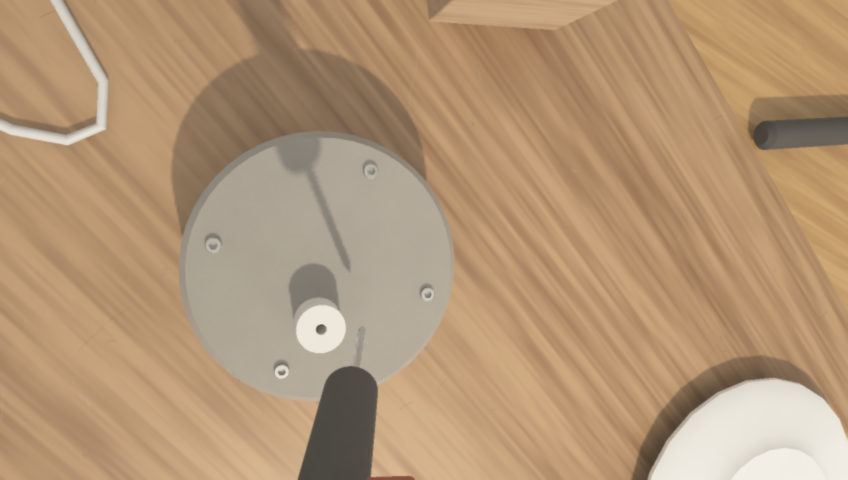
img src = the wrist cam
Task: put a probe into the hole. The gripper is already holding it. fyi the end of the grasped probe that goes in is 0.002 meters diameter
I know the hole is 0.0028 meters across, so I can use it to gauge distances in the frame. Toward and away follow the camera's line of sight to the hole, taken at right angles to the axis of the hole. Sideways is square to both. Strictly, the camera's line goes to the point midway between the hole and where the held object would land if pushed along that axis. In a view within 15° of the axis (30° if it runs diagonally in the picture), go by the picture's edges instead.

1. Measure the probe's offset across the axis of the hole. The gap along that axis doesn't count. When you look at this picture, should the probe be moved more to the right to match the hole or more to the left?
left

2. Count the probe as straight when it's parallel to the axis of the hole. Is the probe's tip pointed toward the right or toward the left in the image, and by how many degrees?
Toward the right, 15.1°
